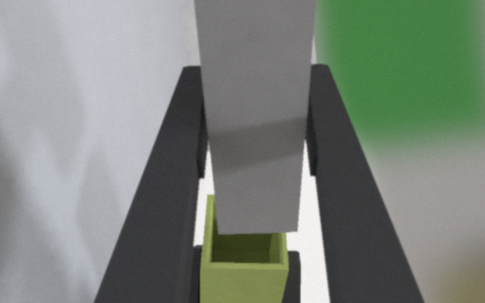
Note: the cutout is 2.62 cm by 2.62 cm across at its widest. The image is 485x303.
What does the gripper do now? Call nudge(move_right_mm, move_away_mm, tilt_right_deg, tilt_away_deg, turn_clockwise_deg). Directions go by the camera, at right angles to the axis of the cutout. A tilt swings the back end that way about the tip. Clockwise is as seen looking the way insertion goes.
nudge(-3.2, 3.7, 5, 1, 0)
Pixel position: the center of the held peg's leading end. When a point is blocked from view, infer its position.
(257, 199)
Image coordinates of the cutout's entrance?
(245, 229)
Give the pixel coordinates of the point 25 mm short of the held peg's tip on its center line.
(257, 151)
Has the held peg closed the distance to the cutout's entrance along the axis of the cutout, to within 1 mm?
No
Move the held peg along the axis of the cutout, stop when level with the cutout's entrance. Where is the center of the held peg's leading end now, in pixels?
(252, 239)
